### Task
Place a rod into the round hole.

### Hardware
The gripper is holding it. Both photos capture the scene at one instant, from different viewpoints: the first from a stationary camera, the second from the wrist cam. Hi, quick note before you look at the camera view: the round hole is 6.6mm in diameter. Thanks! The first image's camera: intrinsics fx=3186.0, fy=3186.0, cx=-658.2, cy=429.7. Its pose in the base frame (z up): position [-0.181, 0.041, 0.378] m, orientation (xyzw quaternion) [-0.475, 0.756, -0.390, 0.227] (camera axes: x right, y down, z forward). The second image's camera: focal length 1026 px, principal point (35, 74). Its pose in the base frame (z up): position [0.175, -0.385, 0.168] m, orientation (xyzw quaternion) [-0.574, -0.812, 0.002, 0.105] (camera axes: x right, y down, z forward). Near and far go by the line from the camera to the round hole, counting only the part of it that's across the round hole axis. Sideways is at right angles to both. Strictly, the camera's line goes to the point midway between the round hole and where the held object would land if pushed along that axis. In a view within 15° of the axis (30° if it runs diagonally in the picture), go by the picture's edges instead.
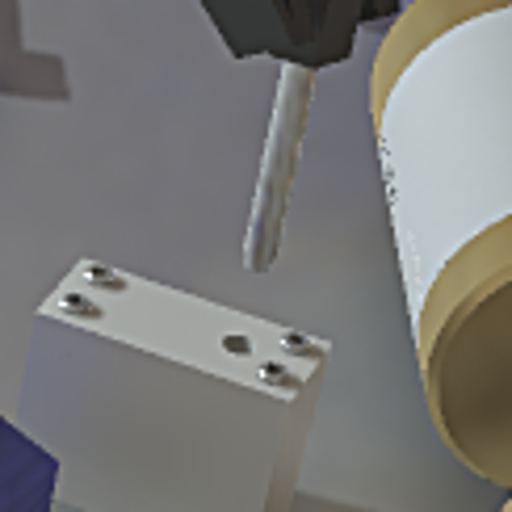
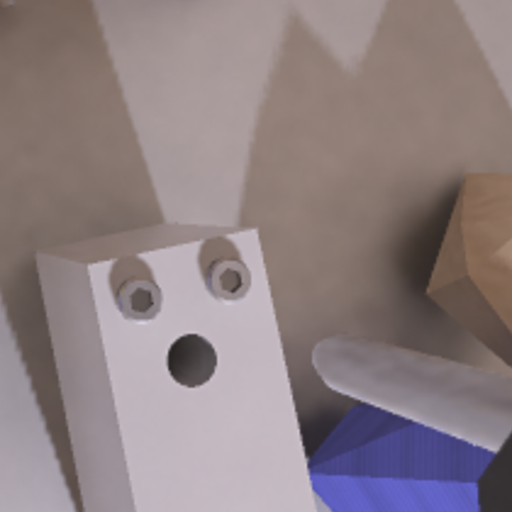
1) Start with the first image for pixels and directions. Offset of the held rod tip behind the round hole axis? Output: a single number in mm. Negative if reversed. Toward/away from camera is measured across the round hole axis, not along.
-8
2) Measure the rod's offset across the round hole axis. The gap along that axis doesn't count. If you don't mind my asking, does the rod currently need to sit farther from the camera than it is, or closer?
farther
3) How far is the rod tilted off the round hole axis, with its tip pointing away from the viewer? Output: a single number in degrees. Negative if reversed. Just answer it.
1.0
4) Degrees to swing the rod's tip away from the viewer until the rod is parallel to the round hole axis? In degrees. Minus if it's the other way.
-1.0
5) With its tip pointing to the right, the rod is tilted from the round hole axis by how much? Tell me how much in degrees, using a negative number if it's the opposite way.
0.8
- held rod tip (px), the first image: (257, 266)
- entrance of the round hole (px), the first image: (239, 344)
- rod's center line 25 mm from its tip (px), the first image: (282, 149)
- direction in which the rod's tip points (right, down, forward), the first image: [-0.01, 0.80, 0.60]
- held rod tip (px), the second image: (328, 357)
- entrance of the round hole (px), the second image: (191, 360)
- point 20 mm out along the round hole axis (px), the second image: (251, 388)
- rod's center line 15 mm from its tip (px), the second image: (405, 382)
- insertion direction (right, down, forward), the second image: [-0.17, 0.12, 0.98]
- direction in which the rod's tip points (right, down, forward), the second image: [-0.19, 0.12, 0.97]
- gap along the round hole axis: 23 mm
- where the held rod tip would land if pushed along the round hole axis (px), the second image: (248, 331)
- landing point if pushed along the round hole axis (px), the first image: (233, 368)
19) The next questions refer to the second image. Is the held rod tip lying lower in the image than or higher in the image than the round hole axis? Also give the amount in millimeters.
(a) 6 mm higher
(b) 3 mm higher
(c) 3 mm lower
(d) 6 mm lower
a
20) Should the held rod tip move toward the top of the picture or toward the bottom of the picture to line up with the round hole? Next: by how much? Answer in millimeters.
6 mm down
